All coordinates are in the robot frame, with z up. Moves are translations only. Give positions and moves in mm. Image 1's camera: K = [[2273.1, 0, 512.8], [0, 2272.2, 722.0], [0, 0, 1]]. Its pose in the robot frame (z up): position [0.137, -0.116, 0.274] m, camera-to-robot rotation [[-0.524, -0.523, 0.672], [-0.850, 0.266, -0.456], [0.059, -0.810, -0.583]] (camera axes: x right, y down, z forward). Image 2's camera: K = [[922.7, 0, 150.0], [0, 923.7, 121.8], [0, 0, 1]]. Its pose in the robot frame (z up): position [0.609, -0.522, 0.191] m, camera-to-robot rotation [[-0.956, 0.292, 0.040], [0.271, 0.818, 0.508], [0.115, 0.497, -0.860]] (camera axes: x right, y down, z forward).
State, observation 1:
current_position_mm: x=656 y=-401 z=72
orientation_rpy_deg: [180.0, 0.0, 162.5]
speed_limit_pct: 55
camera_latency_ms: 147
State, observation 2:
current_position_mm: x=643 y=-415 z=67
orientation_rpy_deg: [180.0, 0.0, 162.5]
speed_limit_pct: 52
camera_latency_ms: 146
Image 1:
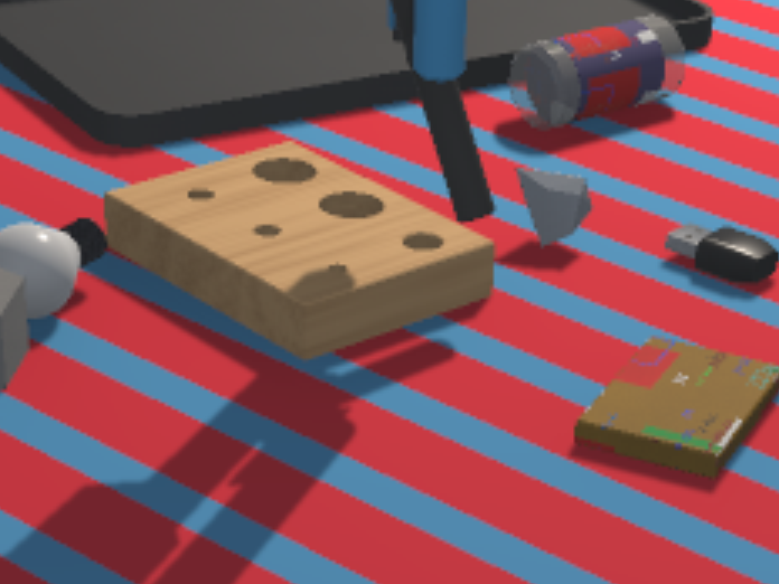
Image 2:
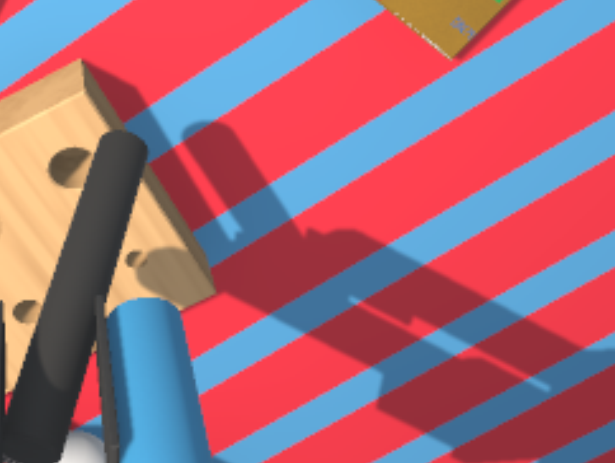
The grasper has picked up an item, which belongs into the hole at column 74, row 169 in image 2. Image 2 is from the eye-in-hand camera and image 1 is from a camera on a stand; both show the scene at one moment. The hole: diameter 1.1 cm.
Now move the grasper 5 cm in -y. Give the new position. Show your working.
Now at x=643 y=-415 z=67
Move by x=0 y=-50 z=0
x: 643 + 0 = 643
y: -415 - 50 = -465
z: 67 + 0 = 67
Answer: x=643 y=-465 z=67
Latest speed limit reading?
52%
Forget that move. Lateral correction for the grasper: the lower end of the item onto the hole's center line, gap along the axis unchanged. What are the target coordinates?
x=656 y=-406 z=67
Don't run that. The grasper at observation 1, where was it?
x=656 y=-401 z=72
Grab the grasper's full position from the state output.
x=643 y=-415 z=67
